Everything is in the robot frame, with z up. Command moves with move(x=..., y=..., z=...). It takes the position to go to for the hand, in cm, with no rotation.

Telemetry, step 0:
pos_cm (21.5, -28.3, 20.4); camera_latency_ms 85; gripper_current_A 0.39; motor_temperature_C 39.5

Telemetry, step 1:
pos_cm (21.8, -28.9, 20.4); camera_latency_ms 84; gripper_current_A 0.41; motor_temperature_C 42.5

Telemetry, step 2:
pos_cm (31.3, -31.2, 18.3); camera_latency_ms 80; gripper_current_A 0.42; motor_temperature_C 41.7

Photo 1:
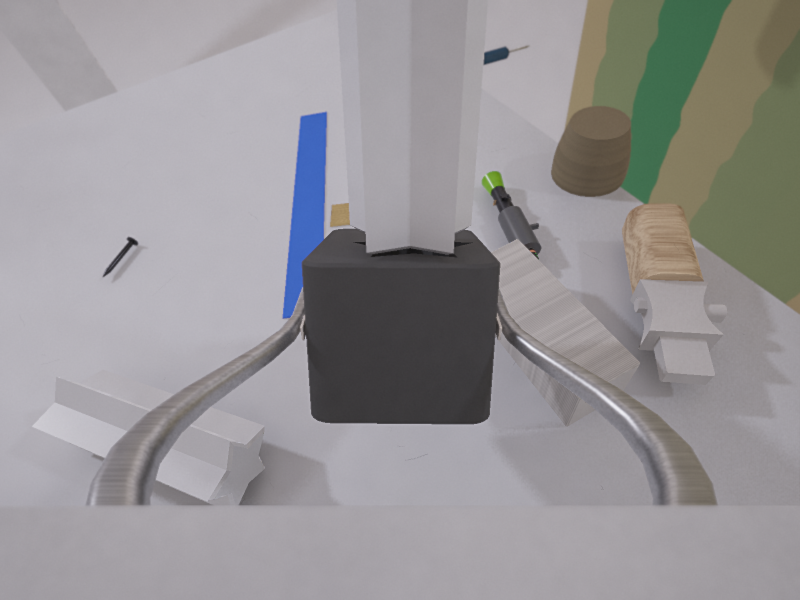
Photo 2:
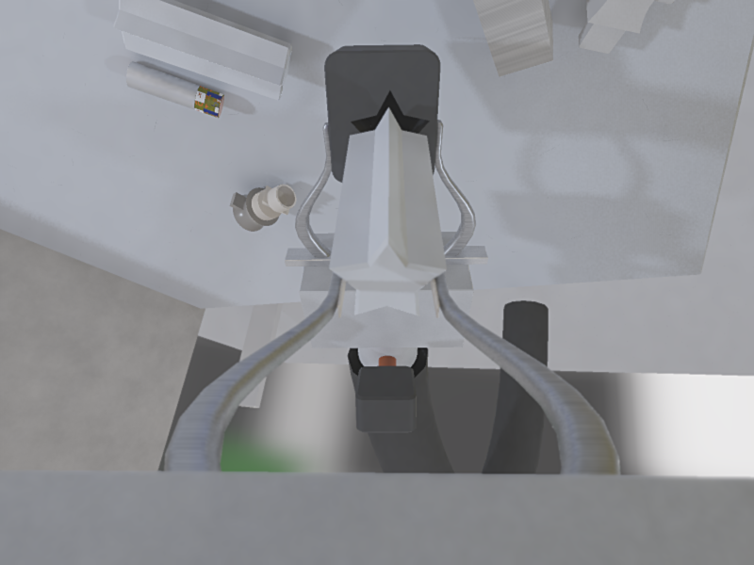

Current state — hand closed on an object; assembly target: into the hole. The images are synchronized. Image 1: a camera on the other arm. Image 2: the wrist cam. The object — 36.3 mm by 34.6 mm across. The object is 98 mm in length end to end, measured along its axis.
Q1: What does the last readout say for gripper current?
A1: 0.42 A
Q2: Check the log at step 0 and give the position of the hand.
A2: (21.5, -28.3, 20.4)
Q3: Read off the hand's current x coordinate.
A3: 31.3 cm
